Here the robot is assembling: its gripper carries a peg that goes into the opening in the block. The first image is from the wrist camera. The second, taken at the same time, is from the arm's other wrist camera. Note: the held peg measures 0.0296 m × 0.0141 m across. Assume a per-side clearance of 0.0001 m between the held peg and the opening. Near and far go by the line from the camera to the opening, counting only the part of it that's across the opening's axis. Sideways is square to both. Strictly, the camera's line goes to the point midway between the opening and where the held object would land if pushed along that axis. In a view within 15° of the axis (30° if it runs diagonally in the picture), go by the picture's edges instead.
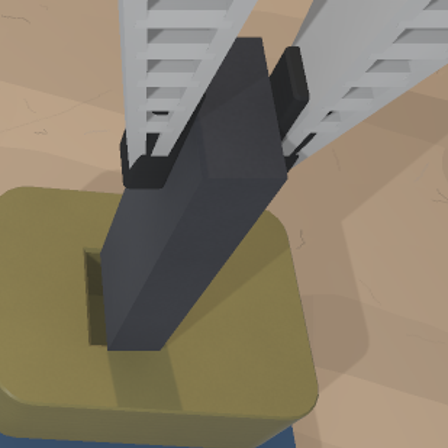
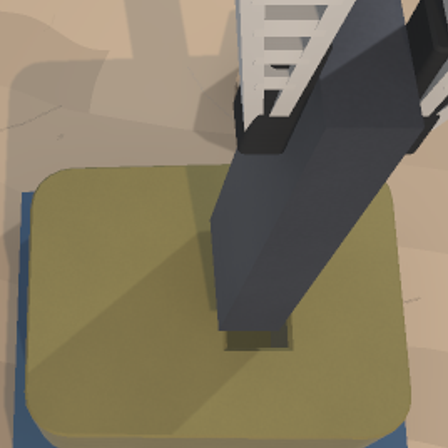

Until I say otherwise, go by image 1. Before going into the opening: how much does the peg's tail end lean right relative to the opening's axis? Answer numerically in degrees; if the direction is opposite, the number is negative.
-2

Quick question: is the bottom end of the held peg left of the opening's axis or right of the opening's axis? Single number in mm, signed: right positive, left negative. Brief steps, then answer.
Lower end at (129, 300), opening at (114, 297)
Gap along the axis ≈ 2.9 mm
Pushed straight in, it lands at (126, 305)
Its miss has a component of 14.4 px right
Scale that way ≈ 3.6 px/mm
Offset = 14.4 / 3.6 = 4.0 mm
Final answer: +4.0

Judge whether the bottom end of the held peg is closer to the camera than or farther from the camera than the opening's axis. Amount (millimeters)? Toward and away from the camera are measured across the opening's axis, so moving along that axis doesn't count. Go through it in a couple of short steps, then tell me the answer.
Image 1: lower end at (129, 300), opening at (114, 297)
Image 2: lower end at (243, 273), opening at (255, 287)
Let g be the gap along the axis, d the offset away from image 1's camera, and s the offset to the right in image 1
s ≈ 4.0 mm
In image 1 it looks 1.1 mm out along the axis: 0.56 g + 0.83 d - 0.01 s = 1.1
In image 2 it looks 2.1 mm out along the axis: 0.35 g - 0.93 d + 0.12 s = 2.1
Solving: g = 3.0 mm, d = -0.6 mm
Final answer: Closer, 0.6 mm

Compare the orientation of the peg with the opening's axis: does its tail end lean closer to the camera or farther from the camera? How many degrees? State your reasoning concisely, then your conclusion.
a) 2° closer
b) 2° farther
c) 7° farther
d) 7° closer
Lower end at (129, 300)
50 mm back along its center line: (180, 204)
If it were straight, that would be at (200, 189)
The difference has a component of 21.8 px closer to the camera
At about 3.6 px/mm, that's 21.8 / 3.6 = 6.1 mm
Its tail end leans asin(6.1 / 50) = 7° that way, so its lower end points farther from the camera
Final answer: d

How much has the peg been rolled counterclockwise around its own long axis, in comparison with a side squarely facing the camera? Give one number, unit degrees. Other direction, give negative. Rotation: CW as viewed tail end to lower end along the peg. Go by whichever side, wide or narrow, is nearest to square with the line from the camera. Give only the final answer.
+30

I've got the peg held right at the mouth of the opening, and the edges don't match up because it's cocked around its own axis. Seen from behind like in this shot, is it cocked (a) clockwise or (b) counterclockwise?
b

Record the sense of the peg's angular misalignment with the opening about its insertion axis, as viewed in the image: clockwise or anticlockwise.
anticlockwise
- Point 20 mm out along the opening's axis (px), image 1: (137, 259)
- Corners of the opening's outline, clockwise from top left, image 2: (223, 231), (282, 230), (289, 346), (227, 347)
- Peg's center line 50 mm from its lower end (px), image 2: (301, 160)
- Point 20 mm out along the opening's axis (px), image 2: (267, 258)
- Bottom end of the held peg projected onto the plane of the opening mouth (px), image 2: (241, 277)
